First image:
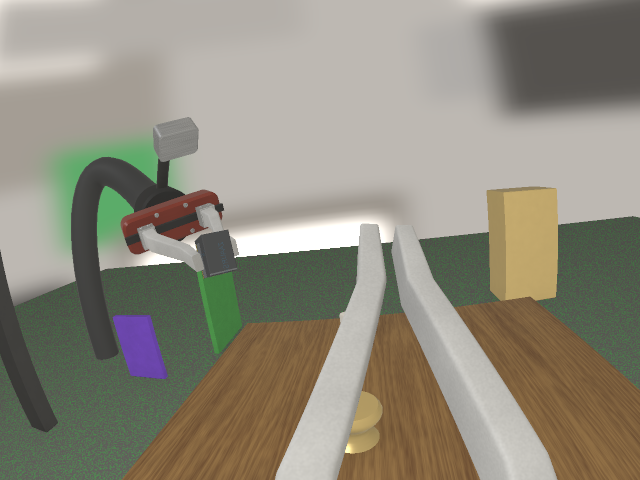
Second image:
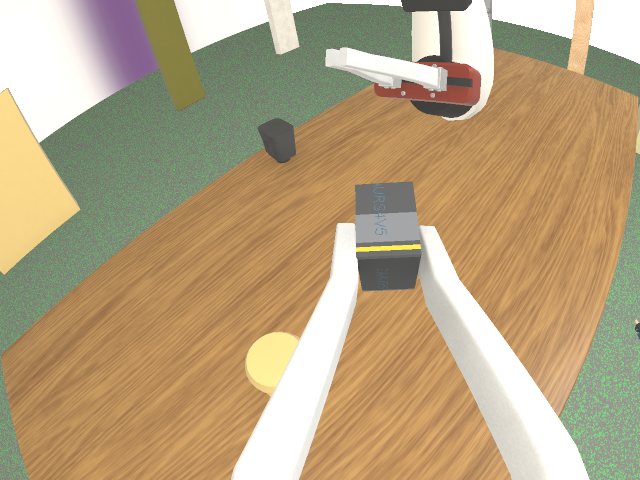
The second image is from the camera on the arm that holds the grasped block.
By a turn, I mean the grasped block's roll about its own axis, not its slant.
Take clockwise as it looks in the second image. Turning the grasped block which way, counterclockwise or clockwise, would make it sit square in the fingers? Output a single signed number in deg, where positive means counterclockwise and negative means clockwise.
-9

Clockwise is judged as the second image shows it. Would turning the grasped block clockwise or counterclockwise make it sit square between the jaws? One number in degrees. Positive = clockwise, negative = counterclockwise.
9

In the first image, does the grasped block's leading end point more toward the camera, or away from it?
toward
